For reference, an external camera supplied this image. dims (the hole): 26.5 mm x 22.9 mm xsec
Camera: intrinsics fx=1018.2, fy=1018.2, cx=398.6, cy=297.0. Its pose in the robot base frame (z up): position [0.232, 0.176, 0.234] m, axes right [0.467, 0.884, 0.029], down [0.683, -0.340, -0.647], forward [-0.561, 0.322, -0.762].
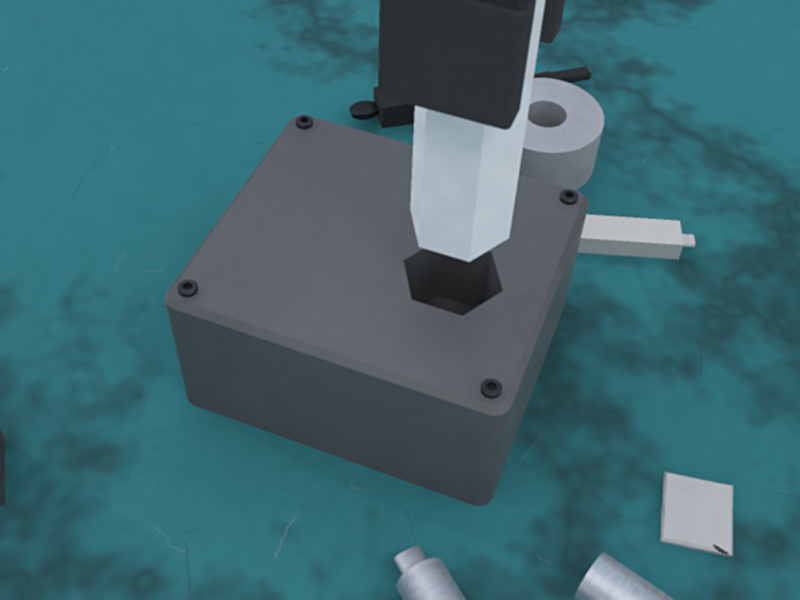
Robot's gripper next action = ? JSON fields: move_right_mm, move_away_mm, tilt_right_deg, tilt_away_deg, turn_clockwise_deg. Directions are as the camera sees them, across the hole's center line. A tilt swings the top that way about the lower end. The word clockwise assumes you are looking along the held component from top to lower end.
{"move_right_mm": -0.3, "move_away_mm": 0.1, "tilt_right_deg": 0, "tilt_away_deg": 0, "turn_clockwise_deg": 0}

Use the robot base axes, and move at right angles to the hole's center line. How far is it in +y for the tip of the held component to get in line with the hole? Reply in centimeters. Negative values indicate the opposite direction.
0.0

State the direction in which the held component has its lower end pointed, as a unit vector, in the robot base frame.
[0.00, 0.01, -1.00]

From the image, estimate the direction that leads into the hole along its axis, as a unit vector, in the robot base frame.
[0.00, 0.00, -1.00]
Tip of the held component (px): (459, 223)
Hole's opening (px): (452, 275)
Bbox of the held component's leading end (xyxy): [411, 189, 507, 259]
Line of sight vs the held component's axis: 45°
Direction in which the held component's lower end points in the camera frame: [-0.02, 0.65, 0.76]
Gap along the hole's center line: 1.9 cm
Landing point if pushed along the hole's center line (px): (453, 275)
